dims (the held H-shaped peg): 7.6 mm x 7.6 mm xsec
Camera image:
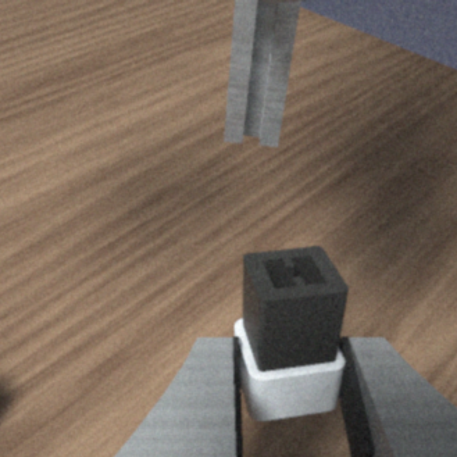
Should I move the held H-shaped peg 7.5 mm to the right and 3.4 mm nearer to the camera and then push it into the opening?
Not yet. Tilt the held H-shaped peg's rear end 6° to the left and 4° further from the camera, pivoting on its tip. Roll it 14° anticlockwise, as seen from its rear end. Then make that move, and push it straight in.
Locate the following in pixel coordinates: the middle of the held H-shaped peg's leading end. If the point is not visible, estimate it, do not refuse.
[251, 132]
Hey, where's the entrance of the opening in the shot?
[293, 271]
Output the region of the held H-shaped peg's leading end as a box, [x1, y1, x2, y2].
[224, 120, 277, 146]
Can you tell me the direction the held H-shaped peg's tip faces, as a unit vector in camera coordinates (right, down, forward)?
[-0.08, 0.70, 0.71]
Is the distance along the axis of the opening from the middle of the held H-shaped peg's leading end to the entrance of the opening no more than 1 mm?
No
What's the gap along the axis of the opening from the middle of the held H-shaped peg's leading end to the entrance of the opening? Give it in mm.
21.3 mm
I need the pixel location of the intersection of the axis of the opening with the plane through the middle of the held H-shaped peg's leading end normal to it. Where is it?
[304, 141]
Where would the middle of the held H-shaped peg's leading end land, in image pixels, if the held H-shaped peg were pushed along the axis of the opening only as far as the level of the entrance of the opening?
[249, 259]
